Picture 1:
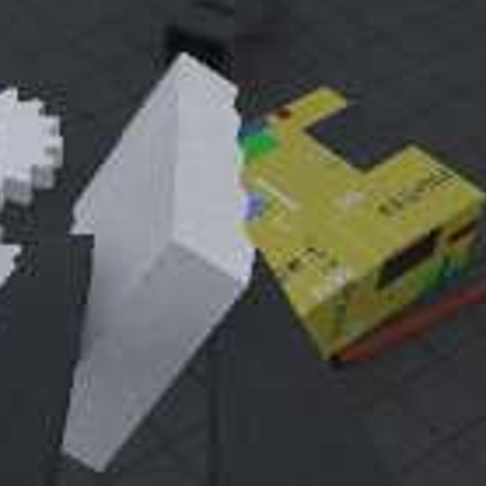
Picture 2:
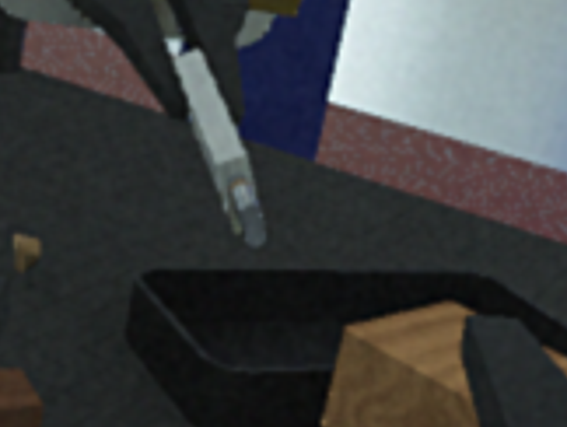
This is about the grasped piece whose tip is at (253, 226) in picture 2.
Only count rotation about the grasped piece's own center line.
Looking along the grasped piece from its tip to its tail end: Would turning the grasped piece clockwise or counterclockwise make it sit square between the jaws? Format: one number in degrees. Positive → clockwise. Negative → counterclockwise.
+29
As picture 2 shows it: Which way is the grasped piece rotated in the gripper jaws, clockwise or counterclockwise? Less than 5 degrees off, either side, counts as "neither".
counterclockwise
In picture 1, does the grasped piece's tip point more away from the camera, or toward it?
away
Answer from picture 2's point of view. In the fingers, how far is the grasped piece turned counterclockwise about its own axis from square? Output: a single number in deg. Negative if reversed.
+29
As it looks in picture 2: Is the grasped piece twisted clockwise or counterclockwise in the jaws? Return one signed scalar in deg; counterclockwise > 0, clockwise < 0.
+29
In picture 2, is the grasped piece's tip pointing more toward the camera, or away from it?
toward
